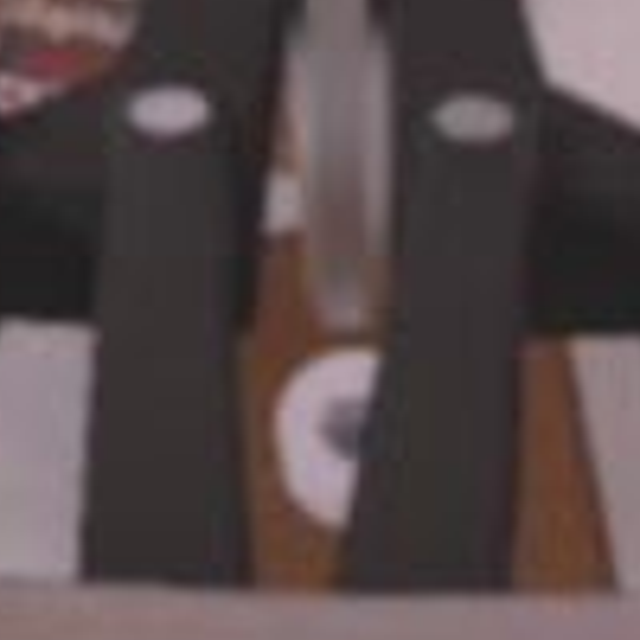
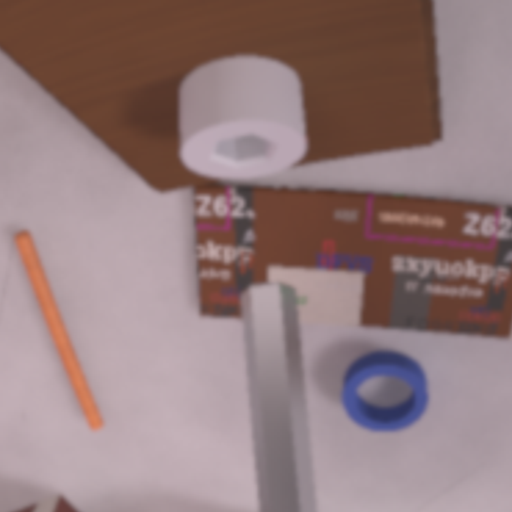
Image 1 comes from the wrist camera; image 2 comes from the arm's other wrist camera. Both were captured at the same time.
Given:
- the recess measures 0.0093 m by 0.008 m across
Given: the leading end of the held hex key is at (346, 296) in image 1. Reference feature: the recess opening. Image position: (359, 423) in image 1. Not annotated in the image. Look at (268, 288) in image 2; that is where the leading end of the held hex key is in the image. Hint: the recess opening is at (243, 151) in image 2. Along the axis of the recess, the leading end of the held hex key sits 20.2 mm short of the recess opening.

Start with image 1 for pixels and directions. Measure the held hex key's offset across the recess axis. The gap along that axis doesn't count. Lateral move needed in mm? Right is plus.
1 mm
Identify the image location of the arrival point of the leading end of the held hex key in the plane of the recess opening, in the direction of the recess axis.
(349, 372)
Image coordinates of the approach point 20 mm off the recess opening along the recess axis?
(358, 353)
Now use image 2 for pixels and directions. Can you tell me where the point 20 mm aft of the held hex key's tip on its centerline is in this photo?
(279, 421)
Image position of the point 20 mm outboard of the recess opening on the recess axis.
(252, 276)
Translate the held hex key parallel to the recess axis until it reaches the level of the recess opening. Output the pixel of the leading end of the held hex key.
(258, 169)
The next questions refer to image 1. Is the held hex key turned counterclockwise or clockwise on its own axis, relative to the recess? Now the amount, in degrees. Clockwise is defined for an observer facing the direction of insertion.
7° clockwise
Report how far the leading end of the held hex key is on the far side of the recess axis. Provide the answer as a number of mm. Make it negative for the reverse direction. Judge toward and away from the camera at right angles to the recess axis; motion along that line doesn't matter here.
7
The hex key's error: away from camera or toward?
Away from the camera.
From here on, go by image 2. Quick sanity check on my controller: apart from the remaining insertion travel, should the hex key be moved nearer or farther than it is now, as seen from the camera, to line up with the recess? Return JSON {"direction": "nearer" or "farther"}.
{"direction": "nearer"}
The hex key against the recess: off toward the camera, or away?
away
